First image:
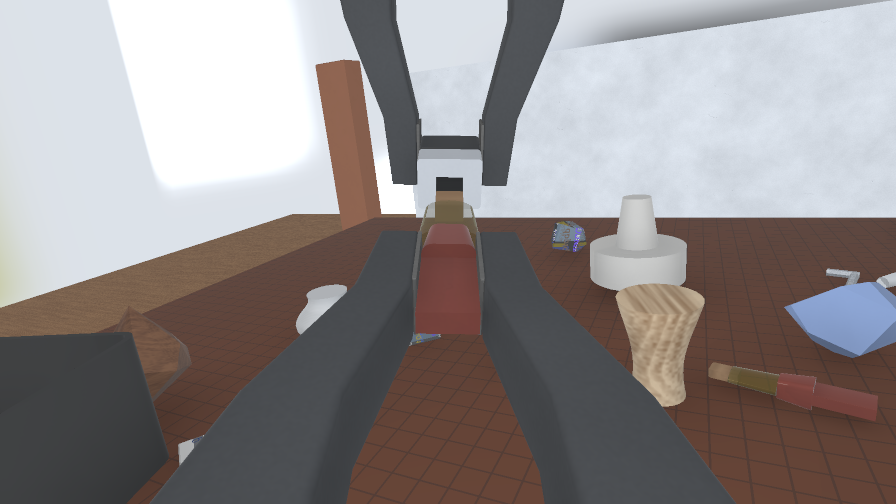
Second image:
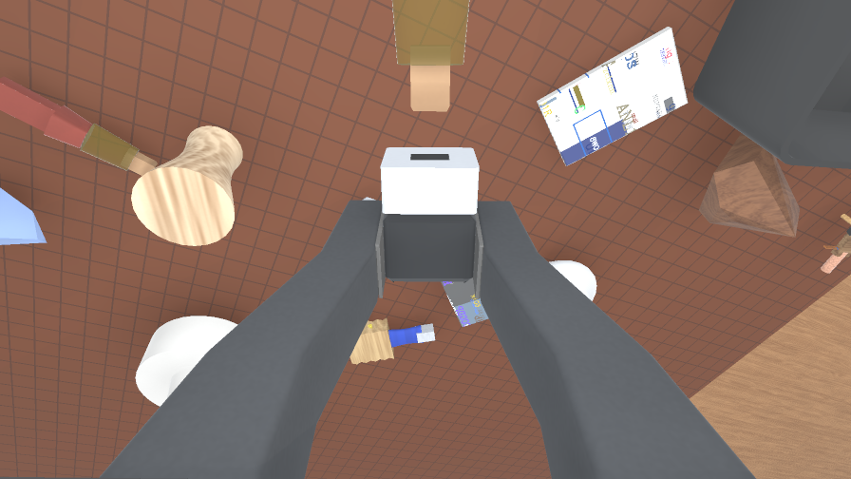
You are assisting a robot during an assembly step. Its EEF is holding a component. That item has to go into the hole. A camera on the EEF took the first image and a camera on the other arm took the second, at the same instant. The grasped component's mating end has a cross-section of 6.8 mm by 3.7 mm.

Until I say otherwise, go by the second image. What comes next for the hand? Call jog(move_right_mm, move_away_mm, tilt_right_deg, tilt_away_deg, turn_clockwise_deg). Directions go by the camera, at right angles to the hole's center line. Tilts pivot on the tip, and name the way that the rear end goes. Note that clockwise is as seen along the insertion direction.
jog(0.0, 0.0, 0, 0, 0)
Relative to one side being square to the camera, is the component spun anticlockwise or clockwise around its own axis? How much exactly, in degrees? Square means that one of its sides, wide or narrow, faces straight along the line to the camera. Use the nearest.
0.0°
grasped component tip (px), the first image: [449, 196]
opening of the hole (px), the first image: [449, 184]
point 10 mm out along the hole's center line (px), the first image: [449, 198]
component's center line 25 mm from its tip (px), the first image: [448, 242]
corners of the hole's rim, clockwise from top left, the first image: [436, 177], [463, 177], [462, 191], [436, 191]
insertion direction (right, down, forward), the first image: [0.01, -0.49, 0.87]
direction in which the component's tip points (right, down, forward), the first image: [0.01, -0.49, 0.87]
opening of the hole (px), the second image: [429, 156]
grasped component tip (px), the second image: [430, 109]
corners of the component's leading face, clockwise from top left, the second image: [413, 108], [446, 108], [446, 111], [413, 111]
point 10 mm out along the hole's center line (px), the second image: [430, 102]
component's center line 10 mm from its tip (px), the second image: [430, 50]
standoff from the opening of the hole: 9 mm
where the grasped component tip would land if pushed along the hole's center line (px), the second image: [429, 156]
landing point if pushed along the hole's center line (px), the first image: [449, 184]
